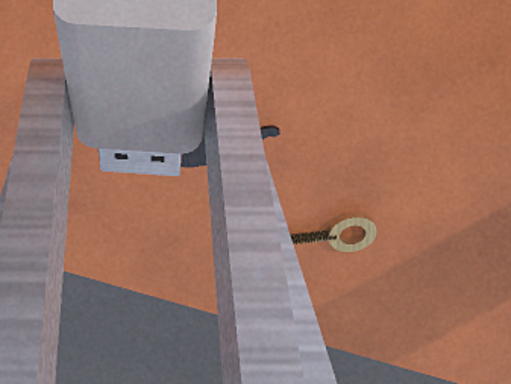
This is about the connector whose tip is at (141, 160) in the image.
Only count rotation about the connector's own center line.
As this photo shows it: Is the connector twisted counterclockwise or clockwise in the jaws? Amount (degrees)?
clockwise, 4.7 deg
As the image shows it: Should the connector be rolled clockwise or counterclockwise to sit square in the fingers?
counterclockwise
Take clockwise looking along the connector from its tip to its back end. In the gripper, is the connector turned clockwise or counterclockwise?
counterclockwise
